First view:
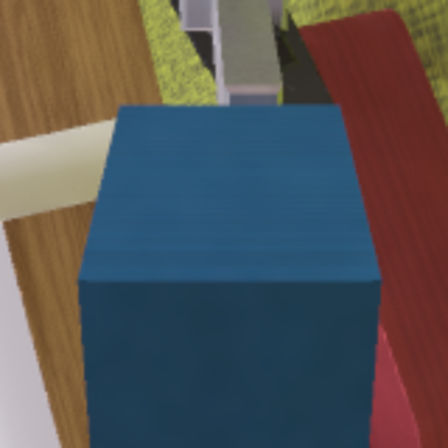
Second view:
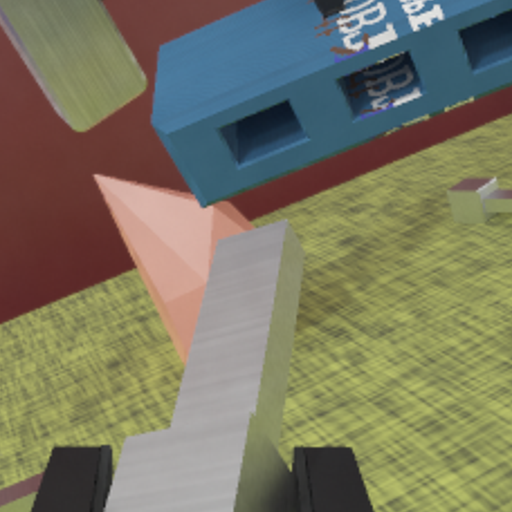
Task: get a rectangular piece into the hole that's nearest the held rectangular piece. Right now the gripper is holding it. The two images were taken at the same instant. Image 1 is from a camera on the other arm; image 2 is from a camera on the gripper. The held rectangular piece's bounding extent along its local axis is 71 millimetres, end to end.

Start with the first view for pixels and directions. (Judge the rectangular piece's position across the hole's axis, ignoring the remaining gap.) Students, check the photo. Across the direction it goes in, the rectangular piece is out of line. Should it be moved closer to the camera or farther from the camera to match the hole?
Farther

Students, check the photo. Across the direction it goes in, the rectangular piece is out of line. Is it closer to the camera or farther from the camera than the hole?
Closer

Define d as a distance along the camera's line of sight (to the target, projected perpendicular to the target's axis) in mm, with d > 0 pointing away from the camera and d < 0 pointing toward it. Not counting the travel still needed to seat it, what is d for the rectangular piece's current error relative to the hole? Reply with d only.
-3.5

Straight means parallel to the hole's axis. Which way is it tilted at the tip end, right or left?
right

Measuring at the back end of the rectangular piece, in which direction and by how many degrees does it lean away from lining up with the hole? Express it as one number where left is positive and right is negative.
+2°

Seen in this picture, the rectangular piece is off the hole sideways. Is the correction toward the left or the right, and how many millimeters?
Toward the left, 3.9 mm

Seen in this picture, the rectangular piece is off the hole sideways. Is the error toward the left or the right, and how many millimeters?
Toward the right, 3.9 mm

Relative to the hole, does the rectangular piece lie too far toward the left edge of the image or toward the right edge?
It lies too far toward the right edge.

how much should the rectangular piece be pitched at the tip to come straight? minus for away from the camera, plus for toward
+9°
